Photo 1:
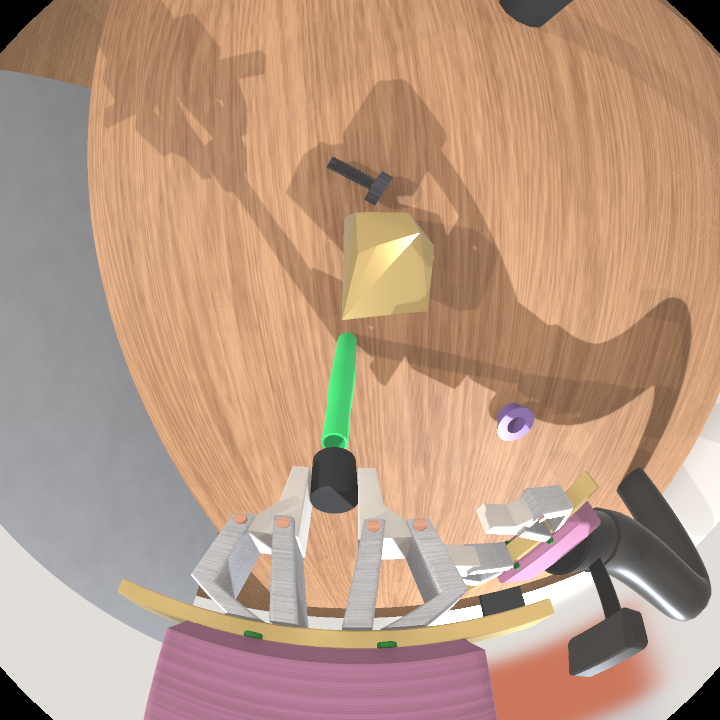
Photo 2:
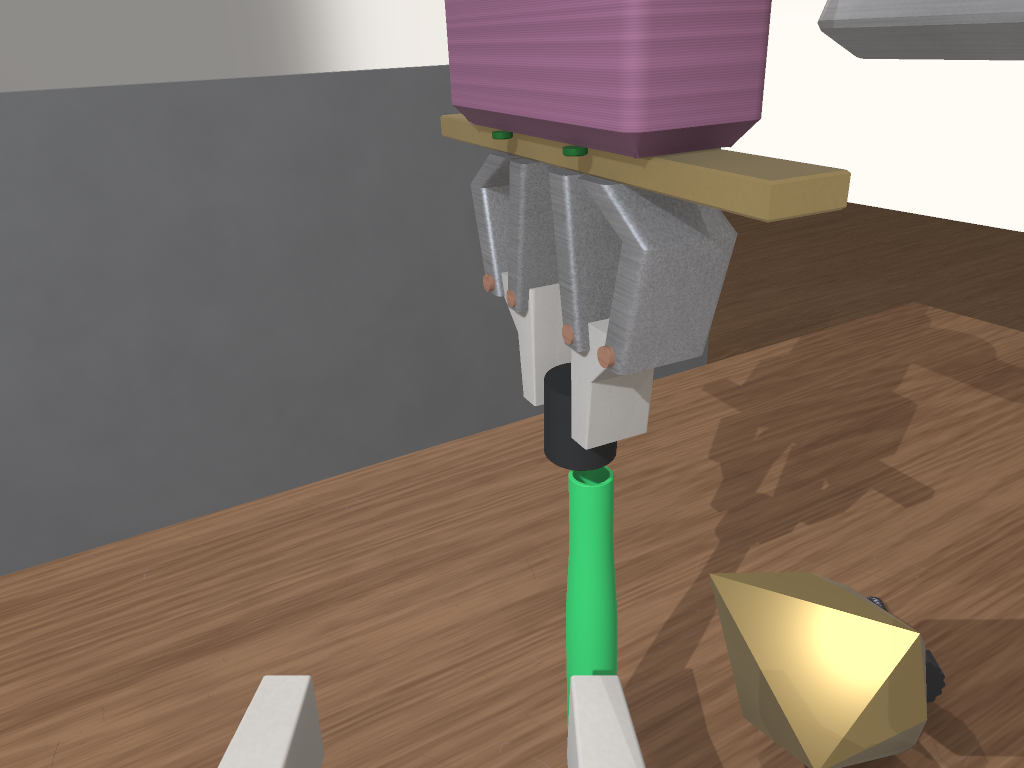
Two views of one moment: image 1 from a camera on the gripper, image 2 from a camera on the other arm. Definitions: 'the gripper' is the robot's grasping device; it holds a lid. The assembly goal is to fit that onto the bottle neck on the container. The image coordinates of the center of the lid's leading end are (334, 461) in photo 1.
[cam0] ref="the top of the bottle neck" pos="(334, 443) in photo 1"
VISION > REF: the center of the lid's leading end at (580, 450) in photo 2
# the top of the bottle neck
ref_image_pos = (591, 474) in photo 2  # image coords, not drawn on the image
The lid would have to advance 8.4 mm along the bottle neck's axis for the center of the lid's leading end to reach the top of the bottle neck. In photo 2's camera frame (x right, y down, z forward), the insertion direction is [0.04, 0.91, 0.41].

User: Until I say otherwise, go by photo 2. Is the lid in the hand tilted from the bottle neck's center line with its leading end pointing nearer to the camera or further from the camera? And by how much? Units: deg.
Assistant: 3.9° further
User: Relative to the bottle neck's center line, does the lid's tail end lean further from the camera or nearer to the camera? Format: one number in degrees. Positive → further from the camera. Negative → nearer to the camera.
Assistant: -3.9
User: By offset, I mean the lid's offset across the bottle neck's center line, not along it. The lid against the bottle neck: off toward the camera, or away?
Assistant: toward the camera
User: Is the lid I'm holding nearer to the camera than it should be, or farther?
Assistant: It's nearer than it should be.
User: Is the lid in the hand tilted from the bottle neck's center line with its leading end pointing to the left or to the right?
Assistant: left
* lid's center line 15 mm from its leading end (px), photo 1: (334, 487)
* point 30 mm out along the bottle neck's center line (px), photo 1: (328, 494)
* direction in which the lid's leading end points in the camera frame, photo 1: [-0.07, -0.45, 0.89]
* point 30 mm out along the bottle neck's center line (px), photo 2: (591, 372)
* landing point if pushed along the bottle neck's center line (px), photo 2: (580, 478)
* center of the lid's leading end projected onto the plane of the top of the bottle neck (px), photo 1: (335, 449)
